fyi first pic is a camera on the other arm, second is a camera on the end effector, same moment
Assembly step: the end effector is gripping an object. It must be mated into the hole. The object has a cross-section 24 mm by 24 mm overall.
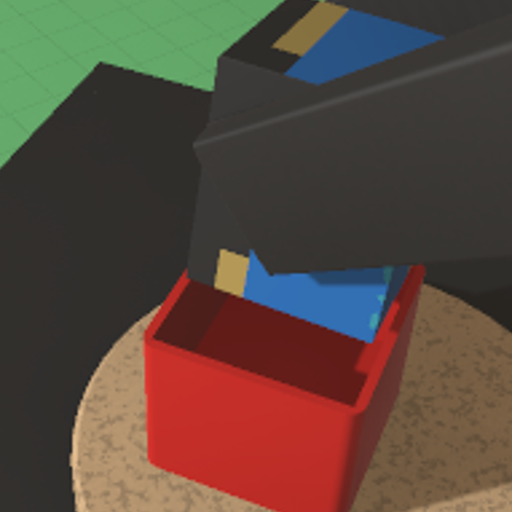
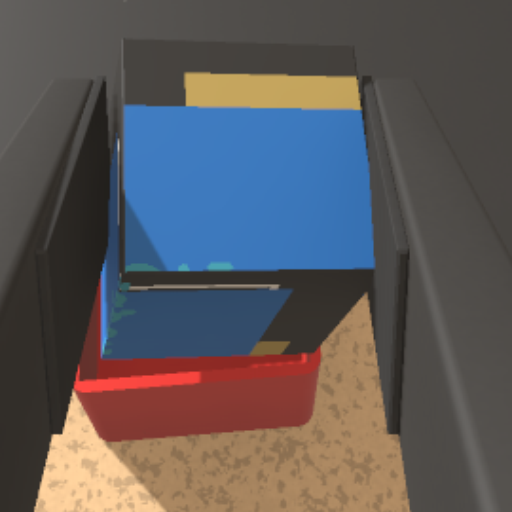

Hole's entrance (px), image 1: (289, 301)
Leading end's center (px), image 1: (308, 263)
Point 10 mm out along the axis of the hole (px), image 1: (294, 244)
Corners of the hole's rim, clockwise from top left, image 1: (234, 212), (416, 267), (354, 407), (151, 338)
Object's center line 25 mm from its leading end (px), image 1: (348, 84)
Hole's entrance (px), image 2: (190, 260)
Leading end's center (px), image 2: (204, 253)
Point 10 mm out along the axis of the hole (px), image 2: (185, 228)
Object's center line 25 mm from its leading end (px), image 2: (240, 167)
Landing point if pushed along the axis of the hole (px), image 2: (206, 271)
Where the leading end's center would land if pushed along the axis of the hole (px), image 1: (304, 295)
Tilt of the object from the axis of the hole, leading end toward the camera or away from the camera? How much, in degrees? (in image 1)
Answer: Toward, 10 degrees
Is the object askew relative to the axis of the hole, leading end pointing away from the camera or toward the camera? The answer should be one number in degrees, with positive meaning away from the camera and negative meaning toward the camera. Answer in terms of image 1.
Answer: -10
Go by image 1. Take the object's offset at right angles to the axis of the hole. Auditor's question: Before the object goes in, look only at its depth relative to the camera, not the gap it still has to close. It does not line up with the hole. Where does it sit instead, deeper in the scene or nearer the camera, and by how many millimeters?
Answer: Deeper in the scene, 1.4 mm
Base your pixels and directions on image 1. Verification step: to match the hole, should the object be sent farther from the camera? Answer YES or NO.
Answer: NO
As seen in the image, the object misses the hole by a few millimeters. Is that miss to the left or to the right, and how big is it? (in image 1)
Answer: To the right, 2.0 mm
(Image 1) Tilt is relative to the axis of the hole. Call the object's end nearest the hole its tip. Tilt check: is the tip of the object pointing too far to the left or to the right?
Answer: left
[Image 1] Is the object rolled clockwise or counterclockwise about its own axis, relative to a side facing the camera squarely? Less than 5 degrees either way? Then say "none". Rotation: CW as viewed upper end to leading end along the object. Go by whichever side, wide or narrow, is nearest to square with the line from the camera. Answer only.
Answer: Clockwise
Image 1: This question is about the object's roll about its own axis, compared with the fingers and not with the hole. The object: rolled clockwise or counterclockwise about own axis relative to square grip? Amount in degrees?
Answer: Counterclockwise, 4 degrees
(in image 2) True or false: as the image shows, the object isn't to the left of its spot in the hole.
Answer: True
